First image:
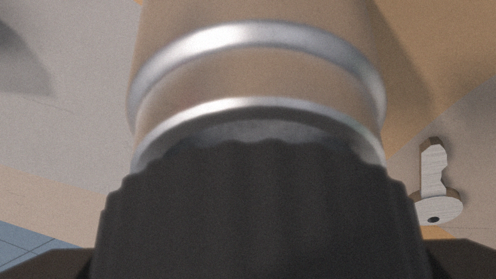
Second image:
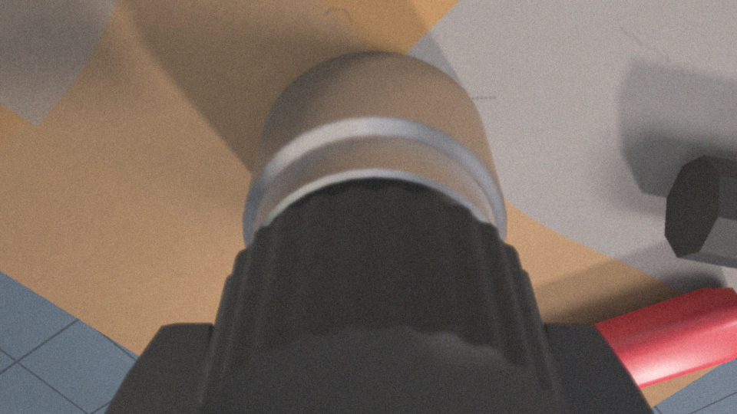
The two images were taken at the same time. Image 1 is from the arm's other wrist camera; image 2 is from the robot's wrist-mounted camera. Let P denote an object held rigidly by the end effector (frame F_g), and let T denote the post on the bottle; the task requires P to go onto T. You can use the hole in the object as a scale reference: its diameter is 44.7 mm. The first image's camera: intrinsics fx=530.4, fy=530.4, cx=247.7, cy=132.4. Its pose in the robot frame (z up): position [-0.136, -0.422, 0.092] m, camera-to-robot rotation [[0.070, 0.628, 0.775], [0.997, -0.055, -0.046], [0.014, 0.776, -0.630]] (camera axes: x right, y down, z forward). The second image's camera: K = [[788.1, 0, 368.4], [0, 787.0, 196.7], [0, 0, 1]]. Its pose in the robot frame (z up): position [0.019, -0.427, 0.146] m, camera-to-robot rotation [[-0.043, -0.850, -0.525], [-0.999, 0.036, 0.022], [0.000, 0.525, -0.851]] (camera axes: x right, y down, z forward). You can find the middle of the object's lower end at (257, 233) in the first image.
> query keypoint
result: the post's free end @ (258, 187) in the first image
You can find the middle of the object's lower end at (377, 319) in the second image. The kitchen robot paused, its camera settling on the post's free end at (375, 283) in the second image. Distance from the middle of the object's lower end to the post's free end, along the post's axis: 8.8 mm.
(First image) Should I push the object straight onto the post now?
Yes. It's lined up and straight, so guide it straight on.

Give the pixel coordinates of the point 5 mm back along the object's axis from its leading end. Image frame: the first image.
(258, 263)

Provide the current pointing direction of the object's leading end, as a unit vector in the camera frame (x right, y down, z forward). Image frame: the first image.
[-0.01, -0.78, 0.63]

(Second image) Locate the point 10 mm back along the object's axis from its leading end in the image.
(378, 364)

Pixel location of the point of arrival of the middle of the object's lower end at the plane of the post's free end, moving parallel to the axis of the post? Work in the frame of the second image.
(377, 284)

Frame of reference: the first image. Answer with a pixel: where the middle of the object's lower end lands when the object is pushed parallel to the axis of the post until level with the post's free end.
(256, 186)
